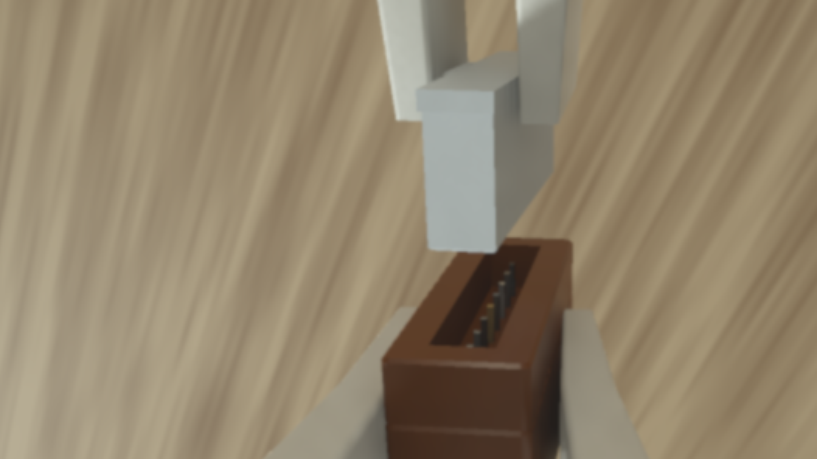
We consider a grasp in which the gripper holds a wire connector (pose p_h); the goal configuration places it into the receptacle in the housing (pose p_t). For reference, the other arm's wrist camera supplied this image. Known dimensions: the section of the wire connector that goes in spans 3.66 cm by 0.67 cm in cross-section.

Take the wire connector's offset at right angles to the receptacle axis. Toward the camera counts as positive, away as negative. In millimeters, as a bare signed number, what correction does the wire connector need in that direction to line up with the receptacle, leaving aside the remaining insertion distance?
-1.9
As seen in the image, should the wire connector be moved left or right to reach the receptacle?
Left
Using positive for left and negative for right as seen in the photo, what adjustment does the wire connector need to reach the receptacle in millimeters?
+1.0 mm
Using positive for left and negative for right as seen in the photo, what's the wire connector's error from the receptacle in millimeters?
-1.0 mm
